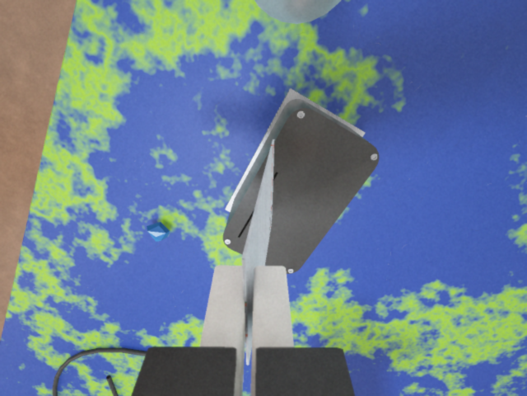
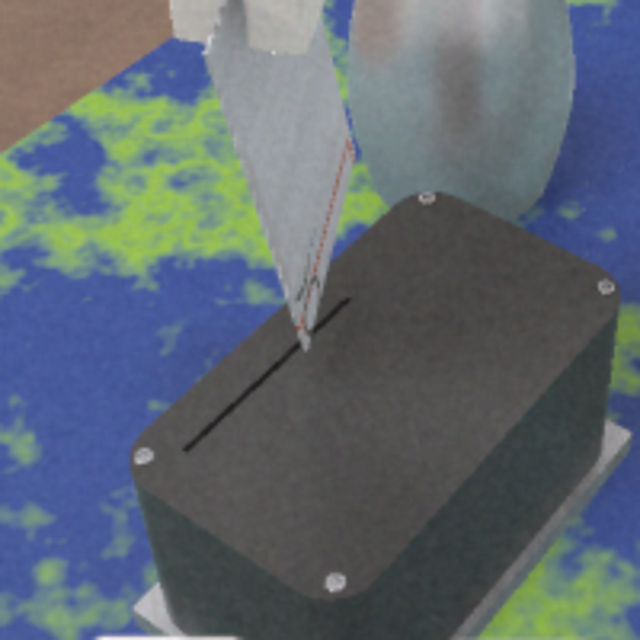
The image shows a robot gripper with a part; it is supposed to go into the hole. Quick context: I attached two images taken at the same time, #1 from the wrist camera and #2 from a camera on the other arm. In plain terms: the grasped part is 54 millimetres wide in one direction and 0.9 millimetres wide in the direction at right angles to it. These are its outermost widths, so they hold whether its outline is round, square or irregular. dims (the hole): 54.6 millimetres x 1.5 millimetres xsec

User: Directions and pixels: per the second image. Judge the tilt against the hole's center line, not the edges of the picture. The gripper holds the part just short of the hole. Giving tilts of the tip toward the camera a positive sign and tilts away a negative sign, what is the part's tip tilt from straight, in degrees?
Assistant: -7°
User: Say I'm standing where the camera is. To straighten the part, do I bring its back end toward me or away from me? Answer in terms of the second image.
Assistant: Away
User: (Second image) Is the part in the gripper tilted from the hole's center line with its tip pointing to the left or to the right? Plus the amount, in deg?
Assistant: Right, 7°
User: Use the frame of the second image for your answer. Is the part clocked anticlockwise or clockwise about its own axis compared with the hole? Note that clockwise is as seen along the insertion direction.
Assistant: Anticlockwise
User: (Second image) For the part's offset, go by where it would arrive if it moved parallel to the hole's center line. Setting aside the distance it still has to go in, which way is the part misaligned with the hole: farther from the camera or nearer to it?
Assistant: Farther
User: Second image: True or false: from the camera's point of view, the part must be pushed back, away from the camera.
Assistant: False
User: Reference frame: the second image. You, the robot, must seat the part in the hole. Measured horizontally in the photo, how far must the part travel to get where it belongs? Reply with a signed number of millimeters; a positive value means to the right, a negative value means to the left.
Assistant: -16 mm
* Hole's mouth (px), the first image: (256, 206)
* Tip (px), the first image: (272, 184)
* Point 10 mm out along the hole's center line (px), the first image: (256, 213)
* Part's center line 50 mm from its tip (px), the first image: (260, 243)
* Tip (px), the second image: (330, 248)
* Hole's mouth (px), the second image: (270, 371)
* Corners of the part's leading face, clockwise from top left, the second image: (350, 160), (354, 160), (309, 345), (304, 344)
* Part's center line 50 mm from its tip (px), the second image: (285, 88)
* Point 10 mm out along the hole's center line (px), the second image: (266, 340)
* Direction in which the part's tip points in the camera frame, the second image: [0.13, 0.59, 0.79]
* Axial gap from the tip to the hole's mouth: 17 mm
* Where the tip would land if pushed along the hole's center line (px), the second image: (335, 301)
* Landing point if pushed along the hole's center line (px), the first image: (272, 174)
